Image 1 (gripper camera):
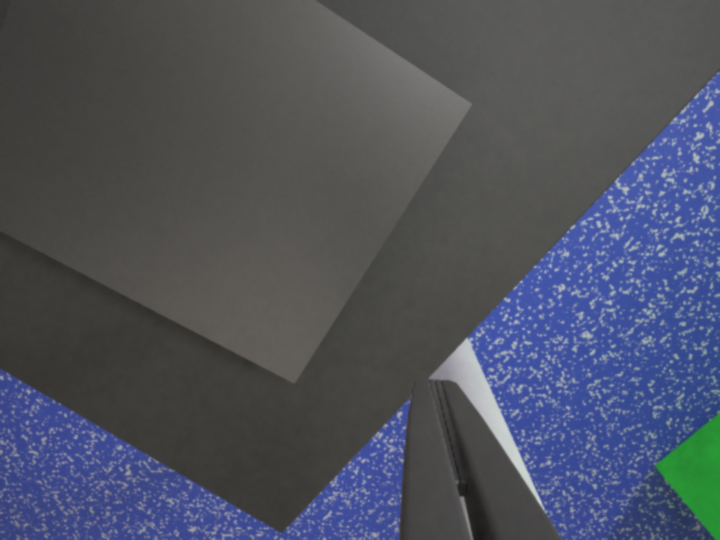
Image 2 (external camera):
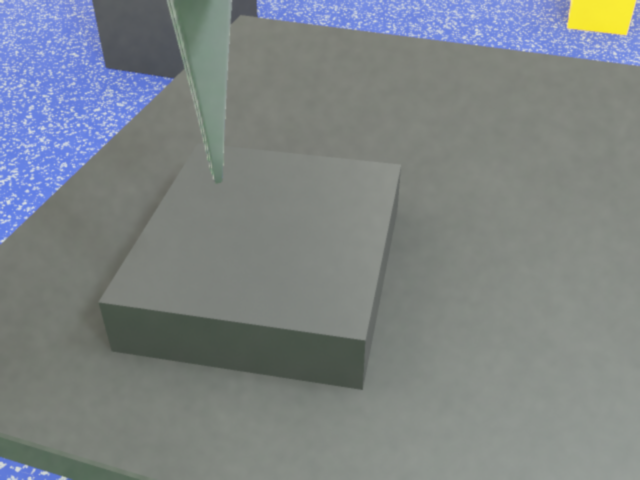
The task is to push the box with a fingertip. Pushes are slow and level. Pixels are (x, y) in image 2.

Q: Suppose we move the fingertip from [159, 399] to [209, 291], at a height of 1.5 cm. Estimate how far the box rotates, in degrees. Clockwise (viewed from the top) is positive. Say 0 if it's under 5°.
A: 12
